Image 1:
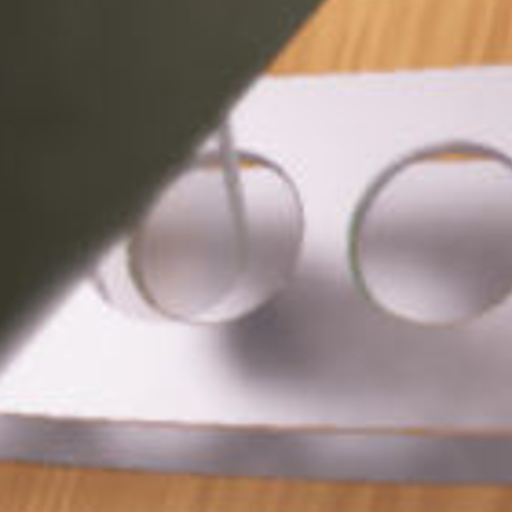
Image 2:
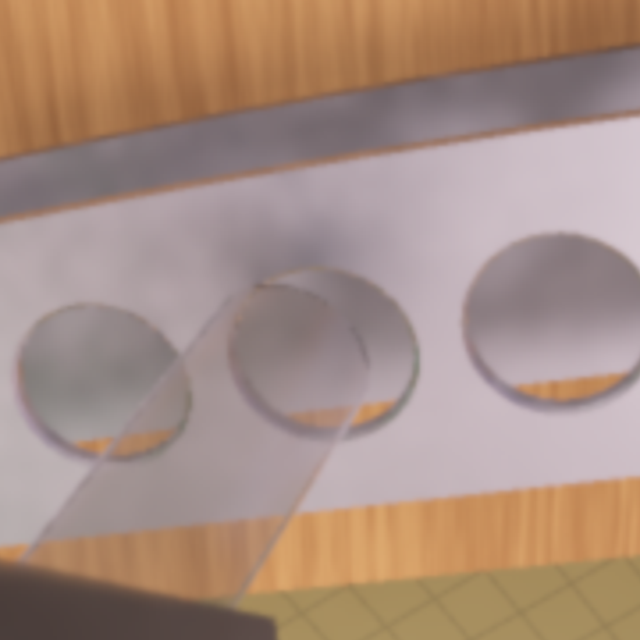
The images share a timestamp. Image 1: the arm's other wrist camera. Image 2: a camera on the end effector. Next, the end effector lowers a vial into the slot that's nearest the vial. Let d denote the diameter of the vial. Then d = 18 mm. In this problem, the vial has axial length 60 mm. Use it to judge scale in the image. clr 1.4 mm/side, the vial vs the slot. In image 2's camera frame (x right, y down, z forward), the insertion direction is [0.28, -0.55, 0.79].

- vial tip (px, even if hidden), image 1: (166, 250)
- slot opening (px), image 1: (213, 234)
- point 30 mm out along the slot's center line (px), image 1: (109, 127)
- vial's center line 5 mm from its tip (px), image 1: (161, 230)
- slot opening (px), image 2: (323, 357)
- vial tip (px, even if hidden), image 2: (291, 353)
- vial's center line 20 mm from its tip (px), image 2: (214, 464)
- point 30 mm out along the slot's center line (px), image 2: (283, 492)
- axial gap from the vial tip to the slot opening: 12.6 mm
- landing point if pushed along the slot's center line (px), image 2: (307, 304)
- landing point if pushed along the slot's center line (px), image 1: (207, 288)
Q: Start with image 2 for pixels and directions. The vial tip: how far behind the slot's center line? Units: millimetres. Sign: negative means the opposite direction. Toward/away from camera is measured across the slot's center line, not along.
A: -5.6
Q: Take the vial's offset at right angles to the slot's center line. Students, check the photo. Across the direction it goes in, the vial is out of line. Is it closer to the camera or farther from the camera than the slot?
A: Closer
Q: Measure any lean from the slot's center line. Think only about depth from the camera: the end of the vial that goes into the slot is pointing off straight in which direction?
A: Toward the camera
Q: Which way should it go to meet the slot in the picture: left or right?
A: Right
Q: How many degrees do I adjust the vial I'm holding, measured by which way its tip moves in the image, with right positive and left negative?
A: -11°
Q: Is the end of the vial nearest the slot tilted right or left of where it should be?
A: right
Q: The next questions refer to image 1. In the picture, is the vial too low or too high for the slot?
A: It's too low in the picture.
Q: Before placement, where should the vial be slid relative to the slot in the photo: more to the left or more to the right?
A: It should be slid more to the right.
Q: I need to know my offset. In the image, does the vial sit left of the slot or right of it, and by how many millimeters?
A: Left of it, 0.9 mm
